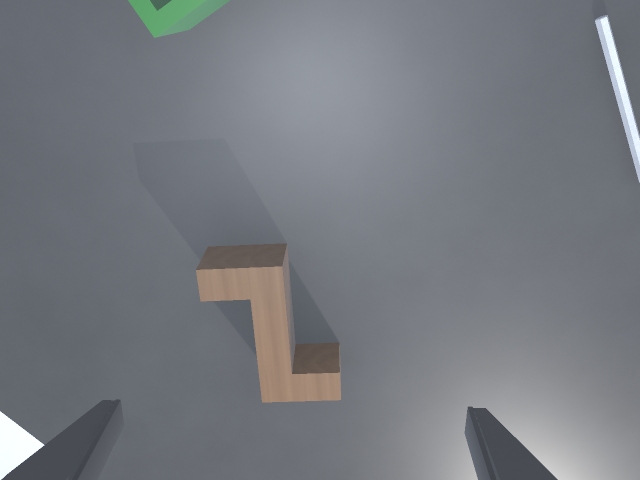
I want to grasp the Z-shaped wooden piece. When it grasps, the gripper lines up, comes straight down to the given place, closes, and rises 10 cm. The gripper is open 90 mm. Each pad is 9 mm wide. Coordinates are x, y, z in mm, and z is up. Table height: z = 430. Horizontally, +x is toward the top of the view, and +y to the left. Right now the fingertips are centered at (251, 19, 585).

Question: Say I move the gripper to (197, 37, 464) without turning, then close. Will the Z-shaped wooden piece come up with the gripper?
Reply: No.

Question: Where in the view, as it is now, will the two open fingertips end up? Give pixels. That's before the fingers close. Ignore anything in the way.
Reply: (183, 342) and (368, 345)
